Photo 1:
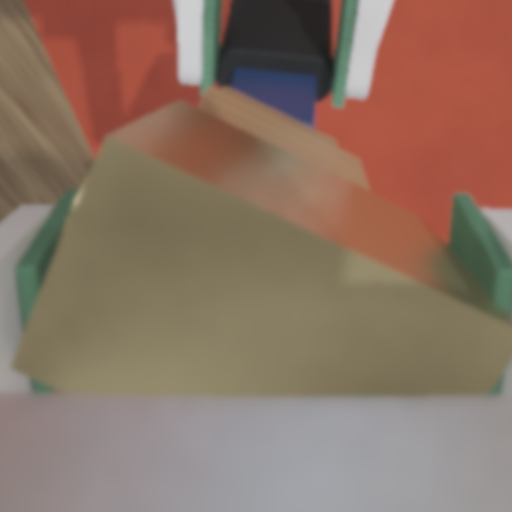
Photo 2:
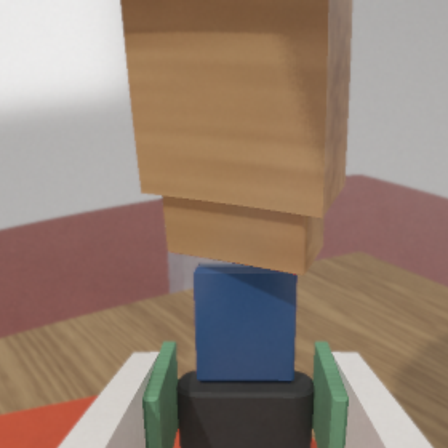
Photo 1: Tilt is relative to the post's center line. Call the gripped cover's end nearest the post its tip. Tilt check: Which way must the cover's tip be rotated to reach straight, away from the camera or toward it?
The tip must be rotated 18° toward the camera.

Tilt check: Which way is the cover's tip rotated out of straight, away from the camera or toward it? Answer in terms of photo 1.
The tip is rotated 18° away from the camera.

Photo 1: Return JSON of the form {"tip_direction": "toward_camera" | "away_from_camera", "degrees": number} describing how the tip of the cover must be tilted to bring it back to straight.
{"tip_direction": "toward_camera", "degrees": 18}

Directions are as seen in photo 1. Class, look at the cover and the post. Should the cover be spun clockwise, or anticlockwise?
anticlockwise

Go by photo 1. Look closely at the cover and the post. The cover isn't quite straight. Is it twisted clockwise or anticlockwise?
clockwise

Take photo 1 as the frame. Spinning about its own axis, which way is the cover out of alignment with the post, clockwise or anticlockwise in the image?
It's out clockwise.

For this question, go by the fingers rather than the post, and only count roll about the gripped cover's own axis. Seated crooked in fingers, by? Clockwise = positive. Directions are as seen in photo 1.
+26°

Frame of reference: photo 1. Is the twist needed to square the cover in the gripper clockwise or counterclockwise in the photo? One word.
counterclockwise

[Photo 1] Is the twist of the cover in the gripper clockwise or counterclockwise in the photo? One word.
clockwise
